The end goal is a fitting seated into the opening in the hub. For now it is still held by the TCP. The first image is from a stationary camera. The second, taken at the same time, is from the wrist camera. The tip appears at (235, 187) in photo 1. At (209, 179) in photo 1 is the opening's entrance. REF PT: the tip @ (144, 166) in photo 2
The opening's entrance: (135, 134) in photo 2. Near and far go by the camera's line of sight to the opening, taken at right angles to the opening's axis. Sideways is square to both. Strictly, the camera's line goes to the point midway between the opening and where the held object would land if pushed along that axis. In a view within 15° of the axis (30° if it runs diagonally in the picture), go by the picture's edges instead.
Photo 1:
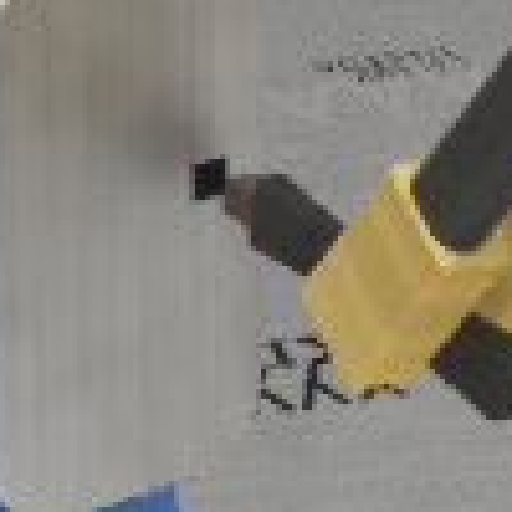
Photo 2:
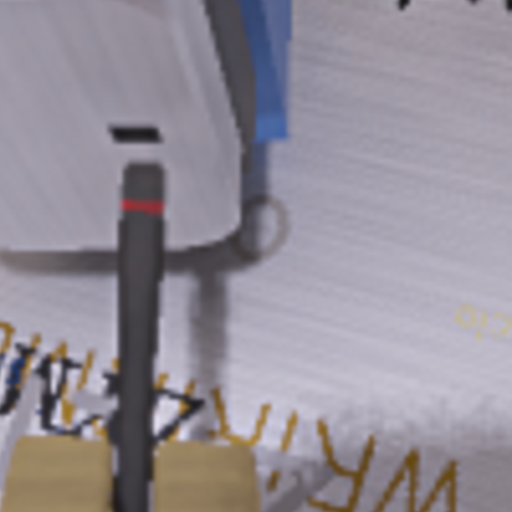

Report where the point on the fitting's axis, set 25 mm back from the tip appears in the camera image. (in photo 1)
(357, 274)
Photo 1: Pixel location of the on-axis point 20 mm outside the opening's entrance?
(304, 246)
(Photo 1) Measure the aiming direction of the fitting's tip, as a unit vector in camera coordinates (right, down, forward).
[-0.46, -0.26, 0.85]
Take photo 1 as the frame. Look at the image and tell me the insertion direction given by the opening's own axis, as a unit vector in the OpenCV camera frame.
[-0.46, -0.26, 0.85]
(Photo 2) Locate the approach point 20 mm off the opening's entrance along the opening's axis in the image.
(128, 316)
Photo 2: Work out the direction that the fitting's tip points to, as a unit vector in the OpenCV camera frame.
[0.05, -0.96, 0.26]
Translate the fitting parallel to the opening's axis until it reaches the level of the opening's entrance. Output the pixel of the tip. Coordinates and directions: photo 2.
(145, 133)
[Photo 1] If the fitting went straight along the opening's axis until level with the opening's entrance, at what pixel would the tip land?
(217, 175)
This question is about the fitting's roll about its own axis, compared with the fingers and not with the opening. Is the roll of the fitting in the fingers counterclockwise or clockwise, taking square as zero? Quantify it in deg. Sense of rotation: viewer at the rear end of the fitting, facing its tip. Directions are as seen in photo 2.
Can't tell exactly from this view: somewhere between 19 degrees clockwise and 15 degrees counterclockwise. A closer look or another angle would help.
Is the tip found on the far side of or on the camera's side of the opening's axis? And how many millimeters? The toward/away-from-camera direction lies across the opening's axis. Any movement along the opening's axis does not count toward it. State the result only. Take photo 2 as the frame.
0.4 mm to the camera's side
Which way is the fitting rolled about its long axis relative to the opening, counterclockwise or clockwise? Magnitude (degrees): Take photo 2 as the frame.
Hard to tell from this view: somewhere between 24 degrees clockwise and 10 degrees counterclockwise. A closer look or another angle would help.
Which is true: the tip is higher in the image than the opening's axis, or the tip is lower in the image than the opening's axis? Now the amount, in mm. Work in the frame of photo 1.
0.9 mm higher
